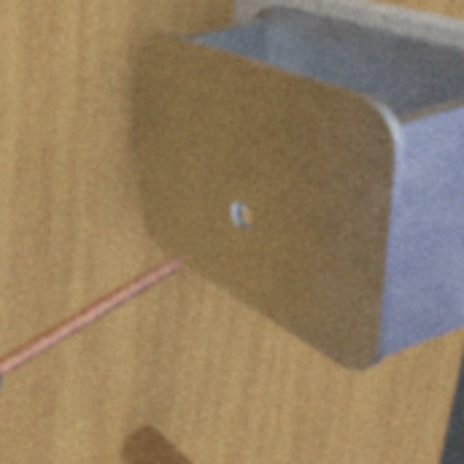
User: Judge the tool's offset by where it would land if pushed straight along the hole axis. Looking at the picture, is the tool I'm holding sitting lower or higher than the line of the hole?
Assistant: lower
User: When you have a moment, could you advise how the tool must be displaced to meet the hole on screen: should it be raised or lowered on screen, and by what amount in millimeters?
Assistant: Raised, 3.9 mm
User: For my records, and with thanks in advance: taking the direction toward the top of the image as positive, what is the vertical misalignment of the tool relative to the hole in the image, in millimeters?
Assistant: -3.9 mm
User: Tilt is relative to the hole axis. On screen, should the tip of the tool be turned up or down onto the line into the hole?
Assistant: down
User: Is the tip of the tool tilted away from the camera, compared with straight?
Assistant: No
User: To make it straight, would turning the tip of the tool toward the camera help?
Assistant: No
